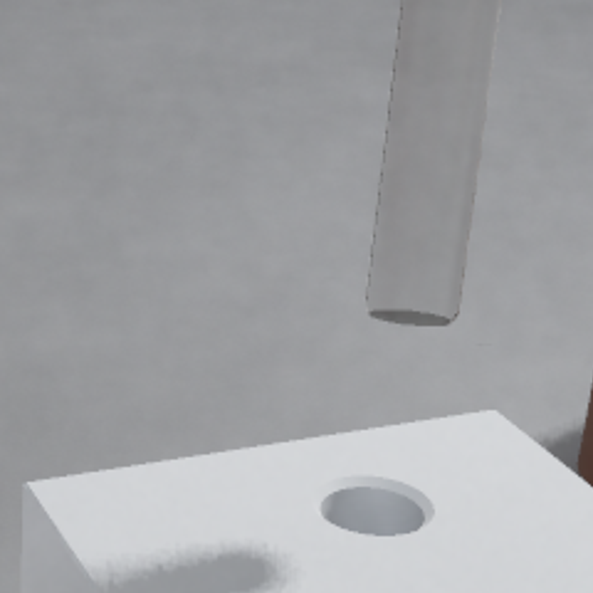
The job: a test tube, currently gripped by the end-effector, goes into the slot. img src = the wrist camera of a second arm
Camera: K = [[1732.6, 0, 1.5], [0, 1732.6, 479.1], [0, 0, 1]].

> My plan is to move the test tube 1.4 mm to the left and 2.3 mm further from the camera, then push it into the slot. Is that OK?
No. Tilt the test tube's tail end 13 degrees nearer to the camera, pivoting on its bottom. Then make that move, and guide it straight in.
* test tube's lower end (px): (410, 317)
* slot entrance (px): (373, 504)
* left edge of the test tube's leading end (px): (368, 313)
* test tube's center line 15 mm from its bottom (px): (428, 174)
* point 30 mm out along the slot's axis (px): (403, 259)
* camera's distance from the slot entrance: 20.2 cm
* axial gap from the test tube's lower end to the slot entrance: 24.4 mm
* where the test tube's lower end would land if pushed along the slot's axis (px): (384, 516)
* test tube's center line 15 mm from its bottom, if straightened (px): (427, 182)
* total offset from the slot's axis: 2.8 mm
